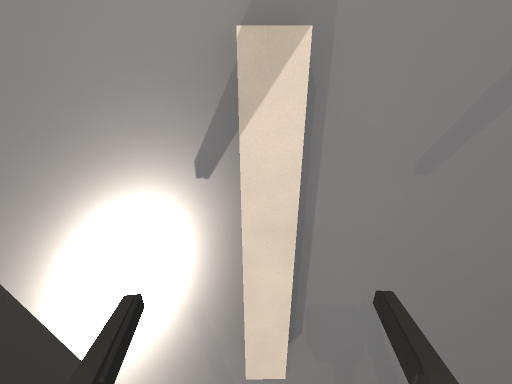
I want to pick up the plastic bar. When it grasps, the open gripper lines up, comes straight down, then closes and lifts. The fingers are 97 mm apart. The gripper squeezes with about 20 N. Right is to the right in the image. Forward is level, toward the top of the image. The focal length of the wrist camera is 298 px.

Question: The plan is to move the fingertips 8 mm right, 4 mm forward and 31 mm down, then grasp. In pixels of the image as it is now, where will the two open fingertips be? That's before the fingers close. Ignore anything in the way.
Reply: (177, 247) and (369, 244)

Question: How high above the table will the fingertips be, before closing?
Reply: 11 mm

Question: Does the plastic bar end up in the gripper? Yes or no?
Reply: Yes

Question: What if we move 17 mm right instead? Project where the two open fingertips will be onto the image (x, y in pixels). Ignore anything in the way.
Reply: (184, 299) and (414, 296)

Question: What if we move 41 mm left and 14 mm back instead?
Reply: (55, 323) and (275, 319)

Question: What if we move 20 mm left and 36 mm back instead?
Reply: (114, 354) and (318, 350)

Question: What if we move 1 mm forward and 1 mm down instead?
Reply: (143, 296) and (373, 292)

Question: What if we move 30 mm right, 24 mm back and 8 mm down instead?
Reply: (219, 321) and (420, 318)

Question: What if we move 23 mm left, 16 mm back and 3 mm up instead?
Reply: (94, 332) and (316, 328)

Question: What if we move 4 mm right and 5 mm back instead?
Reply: (154, 309) and (380, 305)
